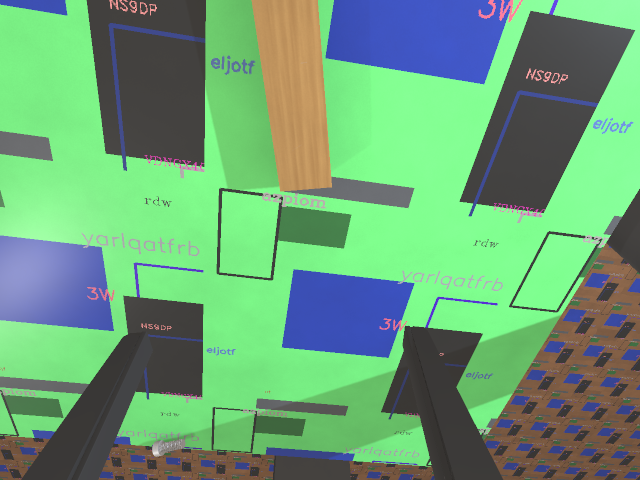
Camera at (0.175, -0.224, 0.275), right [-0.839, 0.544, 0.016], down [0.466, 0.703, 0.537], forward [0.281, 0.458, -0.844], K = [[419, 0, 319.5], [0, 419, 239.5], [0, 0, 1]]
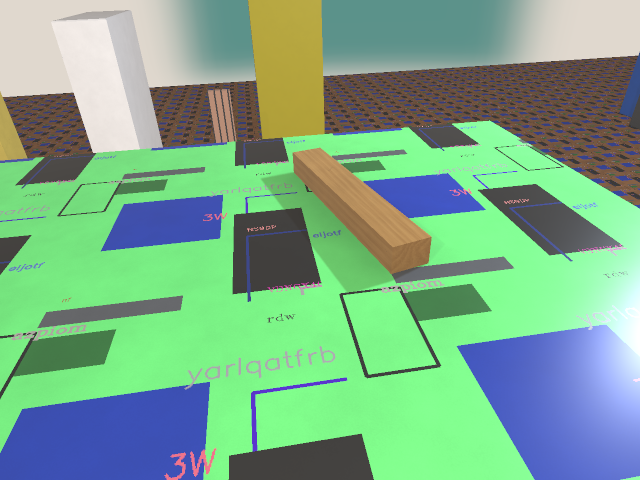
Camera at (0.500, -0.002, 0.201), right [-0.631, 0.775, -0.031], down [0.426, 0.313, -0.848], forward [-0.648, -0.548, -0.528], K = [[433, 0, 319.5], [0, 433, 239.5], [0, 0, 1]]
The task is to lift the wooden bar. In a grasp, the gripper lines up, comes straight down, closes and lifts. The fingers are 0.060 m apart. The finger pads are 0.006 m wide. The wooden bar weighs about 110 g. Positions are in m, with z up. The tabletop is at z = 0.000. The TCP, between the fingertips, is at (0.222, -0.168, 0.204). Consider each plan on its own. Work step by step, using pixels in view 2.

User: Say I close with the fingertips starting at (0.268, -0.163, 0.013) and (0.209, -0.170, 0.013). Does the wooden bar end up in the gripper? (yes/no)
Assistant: Open fingertips: (354, 252) and (387, 219)
Their height above the table: 0.013 m
Way in: a finger hits the wooden bar at (384, 207).
Answer: no

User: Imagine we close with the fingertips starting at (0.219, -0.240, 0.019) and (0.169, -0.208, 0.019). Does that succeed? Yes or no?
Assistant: Open fingertips: (317, 197) and (376, 187)
Their height above the table: 0.019 m
Way in: clear.
The fingers overlap it by 0.006 m from their tips.
Width at the pads: 0.034 m
Once gripped, the pads press on it head-on.
Weight: about 110 g
Center of mass: (348, 197), 0.001 m horizontally from the middle of where it's gripped
The pads can hold that.
Answer: Yes
